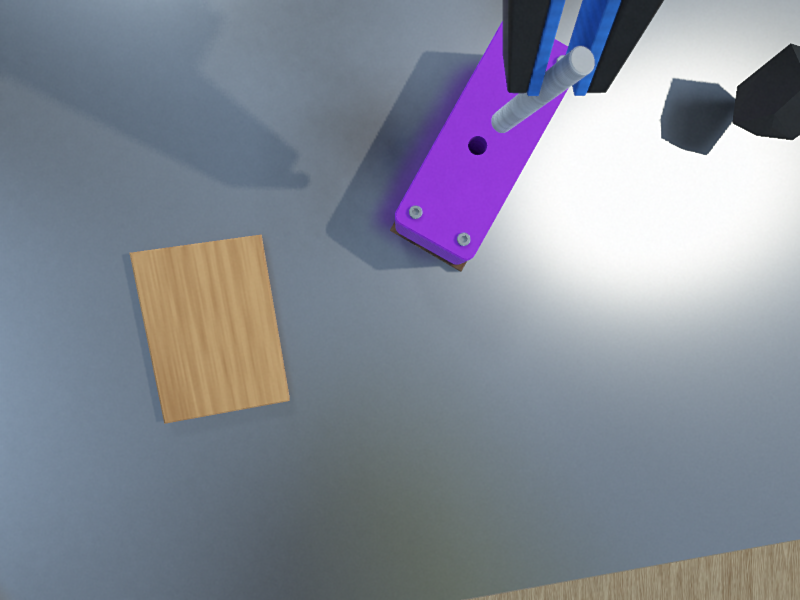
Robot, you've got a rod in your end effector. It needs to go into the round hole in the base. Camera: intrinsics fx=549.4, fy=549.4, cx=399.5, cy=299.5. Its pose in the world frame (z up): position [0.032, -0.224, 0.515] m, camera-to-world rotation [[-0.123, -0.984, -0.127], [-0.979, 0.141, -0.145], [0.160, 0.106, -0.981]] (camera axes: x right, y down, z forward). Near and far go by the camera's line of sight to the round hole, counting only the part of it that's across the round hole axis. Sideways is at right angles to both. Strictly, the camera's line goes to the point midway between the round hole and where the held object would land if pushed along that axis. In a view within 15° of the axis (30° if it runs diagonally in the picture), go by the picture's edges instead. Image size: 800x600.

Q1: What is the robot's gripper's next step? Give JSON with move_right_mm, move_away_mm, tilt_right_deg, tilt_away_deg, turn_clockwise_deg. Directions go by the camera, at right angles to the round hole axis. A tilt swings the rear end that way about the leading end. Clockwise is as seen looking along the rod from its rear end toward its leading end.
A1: {"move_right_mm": -2.4, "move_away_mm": 3.0, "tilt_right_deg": -12, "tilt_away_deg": -10, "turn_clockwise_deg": 0}
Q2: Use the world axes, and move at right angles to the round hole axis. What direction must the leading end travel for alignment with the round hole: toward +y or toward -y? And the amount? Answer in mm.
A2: +y, 0.1 mm
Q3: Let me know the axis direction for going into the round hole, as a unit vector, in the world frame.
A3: [-0.11, -0.15, -0.98]
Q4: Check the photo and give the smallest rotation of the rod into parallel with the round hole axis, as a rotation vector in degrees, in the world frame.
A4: [-15, 0, 2]
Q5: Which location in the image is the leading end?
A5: (500, 122)
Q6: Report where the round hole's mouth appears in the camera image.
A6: (477, 145)
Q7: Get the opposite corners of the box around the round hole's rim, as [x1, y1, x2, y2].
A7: [468, 136, 487, 155]
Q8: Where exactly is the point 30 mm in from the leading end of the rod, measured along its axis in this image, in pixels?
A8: (570, 69)
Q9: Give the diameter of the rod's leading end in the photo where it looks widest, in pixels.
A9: 22 px
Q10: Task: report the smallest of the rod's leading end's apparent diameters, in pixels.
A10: 19 px
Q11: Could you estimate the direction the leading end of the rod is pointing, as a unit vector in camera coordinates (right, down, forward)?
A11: [-0.26, 0.02, 0.96]
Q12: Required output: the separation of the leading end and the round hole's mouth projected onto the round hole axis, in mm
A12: 35.4 mm
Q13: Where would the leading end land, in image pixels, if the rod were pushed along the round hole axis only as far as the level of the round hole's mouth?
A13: (479, 157)
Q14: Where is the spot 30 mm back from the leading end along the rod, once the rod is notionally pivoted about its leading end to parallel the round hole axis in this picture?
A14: (530, 73)
